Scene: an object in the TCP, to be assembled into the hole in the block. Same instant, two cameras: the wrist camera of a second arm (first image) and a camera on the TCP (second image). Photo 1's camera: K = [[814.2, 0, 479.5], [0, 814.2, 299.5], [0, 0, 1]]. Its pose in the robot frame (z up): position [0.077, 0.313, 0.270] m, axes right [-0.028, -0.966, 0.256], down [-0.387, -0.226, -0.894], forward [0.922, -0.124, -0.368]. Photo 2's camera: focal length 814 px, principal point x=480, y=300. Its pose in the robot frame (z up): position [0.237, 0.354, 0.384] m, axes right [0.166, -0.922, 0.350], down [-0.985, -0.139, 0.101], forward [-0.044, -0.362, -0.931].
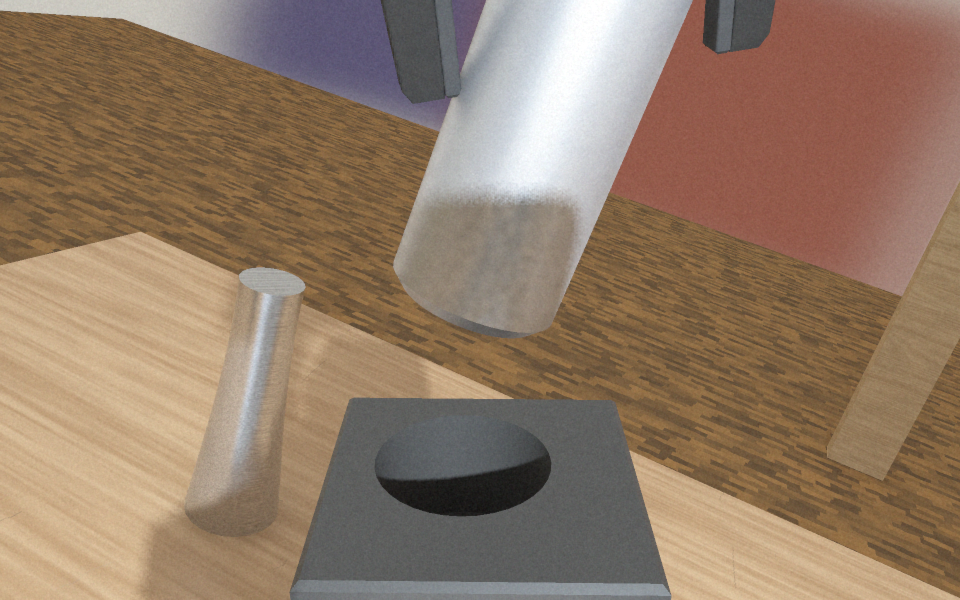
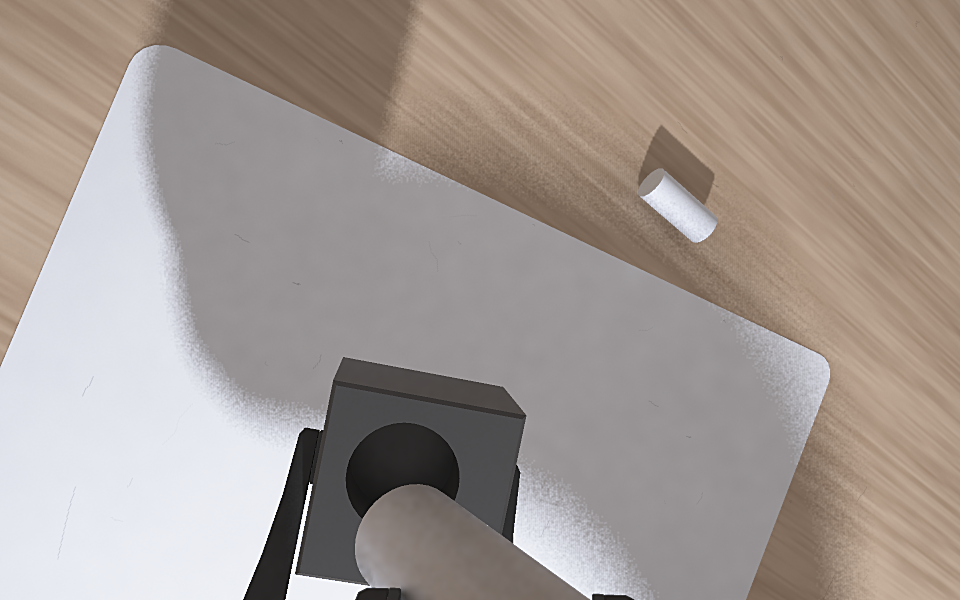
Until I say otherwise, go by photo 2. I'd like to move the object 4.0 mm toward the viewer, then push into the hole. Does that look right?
No. Swing the object's tail end 20° to the left and 3° toward the viewer, pivoting on its tip. Then make that move, and slide it straight in.
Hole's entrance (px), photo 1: x=463, y=460
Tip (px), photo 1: x=468, y=303
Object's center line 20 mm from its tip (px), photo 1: x=522, y=166
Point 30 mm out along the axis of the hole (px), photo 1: x=462, y=279
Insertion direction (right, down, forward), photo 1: [-0.01, 0.92, 0.39]
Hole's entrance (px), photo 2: x=403, y=478
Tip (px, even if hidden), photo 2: x=405, y=536
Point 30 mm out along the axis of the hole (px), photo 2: x=405, y=520
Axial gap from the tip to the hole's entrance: 28.0 mm
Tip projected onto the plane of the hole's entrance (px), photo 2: x=403, y=495
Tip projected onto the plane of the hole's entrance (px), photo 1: x=468, y=475
